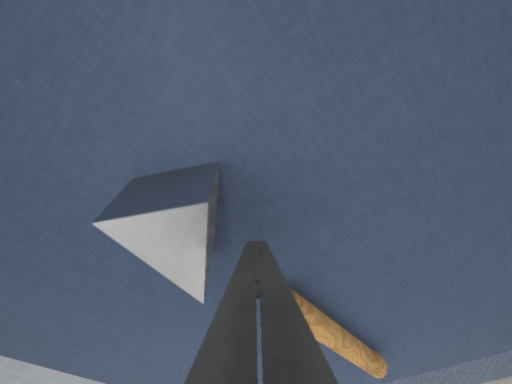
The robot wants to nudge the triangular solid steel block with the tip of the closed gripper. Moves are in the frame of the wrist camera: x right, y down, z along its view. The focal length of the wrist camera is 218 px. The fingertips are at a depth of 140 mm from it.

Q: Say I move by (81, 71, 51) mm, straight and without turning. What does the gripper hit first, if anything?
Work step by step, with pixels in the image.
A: Path of the gripper's tip: (256, 242) to (348, 310)
Height above the table: 7 mm to 5 mm
Nothing is in the way.
Answer: Nothing
